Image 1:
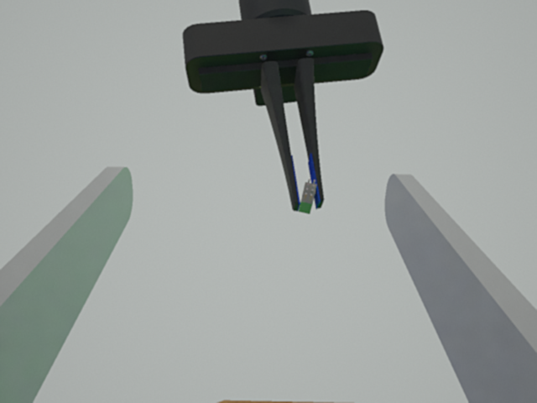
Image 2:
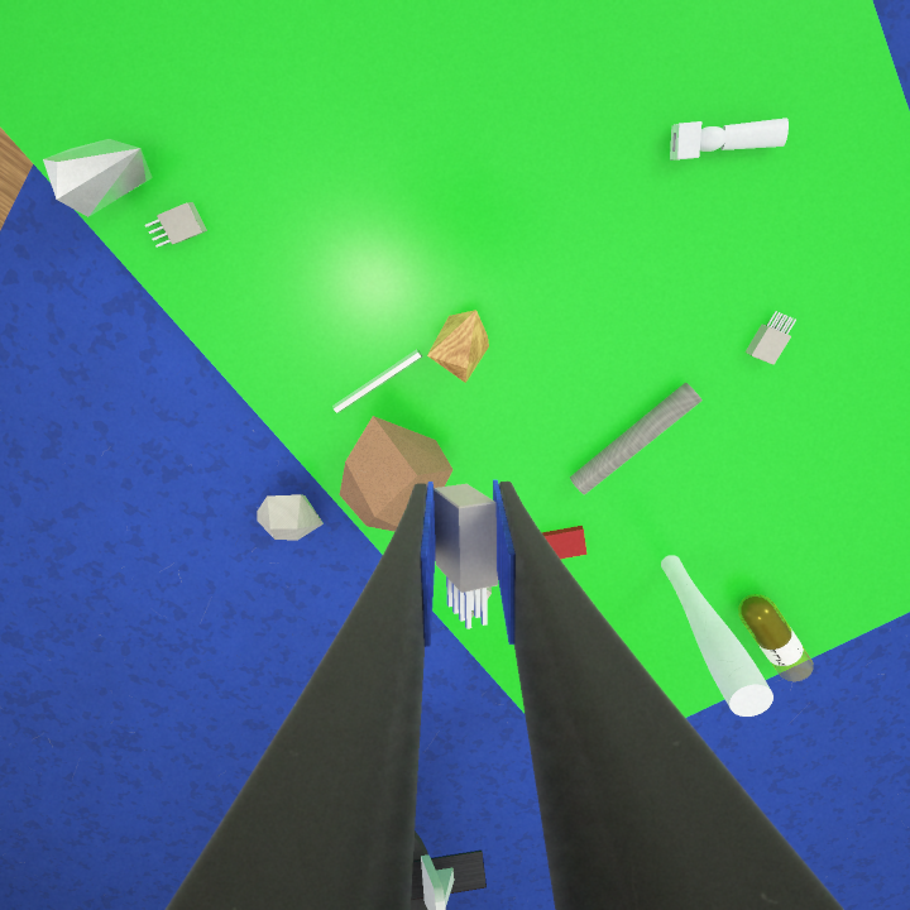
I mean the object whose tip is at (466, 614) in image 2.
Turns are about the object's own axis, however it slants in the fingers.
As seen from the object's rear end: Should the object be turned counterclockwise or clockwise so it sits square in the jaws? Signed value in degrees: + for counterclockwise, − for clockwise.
-21
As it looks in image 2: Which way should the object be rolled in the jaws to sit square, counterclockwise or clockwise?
Clockwise
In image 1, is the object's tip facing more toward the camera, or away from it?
Toward
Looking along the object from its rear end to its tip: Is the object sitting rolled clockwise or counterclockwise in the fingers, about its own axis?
Counterclockwise
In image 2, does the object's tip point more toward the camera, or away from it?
Away
